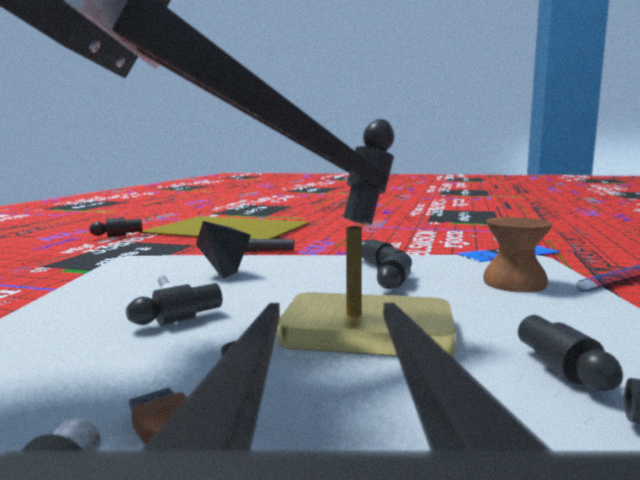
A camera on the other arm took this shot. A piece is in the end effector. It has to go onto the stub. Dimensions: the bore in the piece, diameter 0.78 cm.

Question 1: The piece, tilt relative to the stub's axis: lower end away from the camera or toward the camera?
toward
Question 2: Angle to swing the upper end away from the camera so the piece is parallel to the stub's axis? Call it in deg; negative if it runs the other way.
-15
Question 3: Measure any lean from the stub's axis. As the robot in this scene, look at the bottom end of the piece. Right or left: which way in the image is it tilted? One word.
left
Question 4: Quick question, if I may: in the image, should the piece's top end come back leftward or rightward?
It should come back 14° leftward.
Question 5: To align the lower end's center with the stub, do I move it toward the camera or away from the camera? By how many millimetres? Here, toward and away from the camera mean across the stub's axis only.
Unclear from this view: somewhere between 7.0 mm toward and 5.0 mm away. I'd look again from closer, or from another side.
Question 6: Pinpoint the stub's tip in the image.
[354, 227]
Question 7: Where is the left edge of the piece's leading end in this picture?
[342, 217]
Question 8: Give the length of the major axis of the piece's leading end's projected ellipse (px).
30 px
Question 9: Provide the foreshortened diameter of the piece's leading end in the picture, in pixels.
3 px
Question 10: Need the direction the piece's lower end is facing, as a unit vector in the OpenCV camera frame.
[-0.25, 0.97, -0.04]
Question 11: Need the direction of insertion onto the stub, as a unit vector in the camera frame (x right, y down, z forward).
[0.01, 0.98, 0.20]
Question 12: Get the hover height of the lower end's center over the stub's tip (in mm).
2.4 mm
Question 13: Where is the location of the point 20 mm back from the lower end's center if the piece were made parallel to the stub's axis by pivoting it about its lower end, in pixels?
[357, 177]
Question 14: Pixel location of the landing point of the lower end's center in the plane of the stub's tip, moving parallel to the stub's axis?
[357, 226]
